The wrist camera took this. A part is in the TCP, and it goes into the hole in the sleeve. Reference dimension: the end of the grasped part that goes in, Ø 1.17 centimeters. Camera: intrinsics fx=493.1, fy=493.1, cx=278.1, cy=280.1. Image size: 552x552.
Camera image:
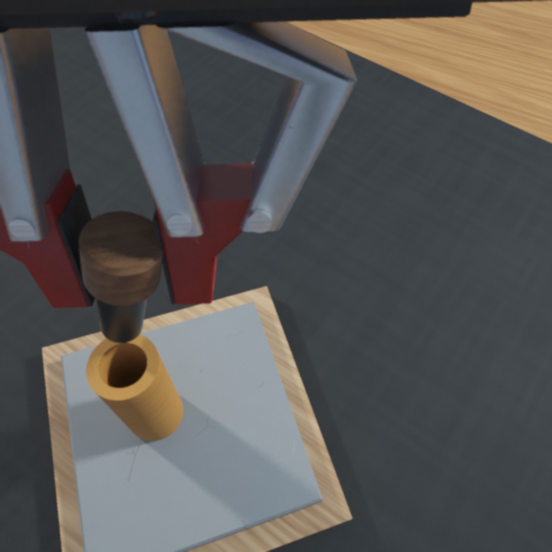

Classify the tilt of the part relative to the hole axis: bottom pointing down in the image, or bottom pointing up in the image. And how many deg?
Down, 3.3 deg

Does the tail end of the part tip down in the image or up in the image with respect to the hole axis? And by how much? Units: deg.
Up, 3.3 deg

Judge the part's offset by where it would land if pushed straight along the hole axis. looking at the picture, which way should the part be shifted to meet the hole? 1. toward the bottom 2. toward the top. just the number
1

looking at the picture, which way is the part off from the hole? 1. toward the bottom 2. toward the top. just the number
2

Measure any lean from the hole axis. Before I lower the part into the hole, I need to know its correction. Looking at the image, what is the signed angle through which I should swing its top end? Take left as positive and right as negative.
13.6°

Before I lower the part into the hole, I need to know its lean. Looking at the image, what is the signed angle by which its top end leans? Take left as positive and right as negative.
-13.6°
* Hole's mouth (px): (122, 364)
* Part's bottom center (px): (121, 324)
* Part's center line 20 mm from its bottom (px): (122, 283)
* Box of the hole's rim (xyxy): [98, 342, 147, 388]
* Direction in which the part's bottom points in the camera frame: [-0.26, 0.54, 0.80]
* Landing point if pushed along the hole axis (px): (126, 332)
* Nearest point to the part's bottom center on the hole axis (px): (118, 358)
